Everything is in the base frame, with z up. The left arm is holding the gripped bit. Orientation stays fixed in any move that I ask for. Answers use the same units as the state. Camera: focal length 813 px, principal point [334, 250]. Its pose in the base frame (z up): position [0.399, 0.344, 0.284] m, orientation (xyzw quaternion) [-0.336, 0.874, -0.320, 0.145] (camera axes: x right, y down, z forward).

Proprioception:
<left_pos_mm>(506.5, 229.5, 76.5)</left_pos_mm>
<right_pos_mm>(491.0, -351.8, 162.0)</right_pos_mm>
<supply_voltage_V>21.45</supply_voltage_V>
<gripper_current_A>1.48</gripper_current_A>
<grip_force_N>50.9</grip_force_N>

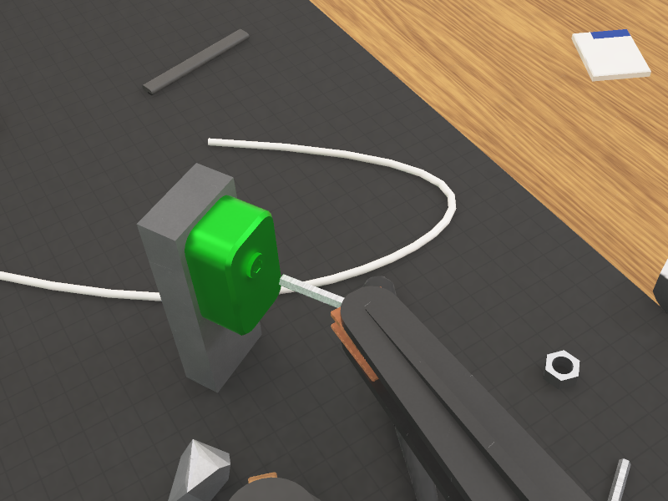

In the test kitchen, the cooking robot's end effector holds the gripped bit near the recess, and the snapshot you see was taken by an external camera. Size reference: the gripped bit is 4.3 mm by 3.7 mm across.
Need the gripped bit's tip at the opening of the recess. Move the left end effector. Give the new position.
(516.9, 230.7, 76.4)
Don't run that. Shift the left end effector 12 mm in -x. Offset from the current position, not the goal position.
(-12.0, 0.0, 0.0)
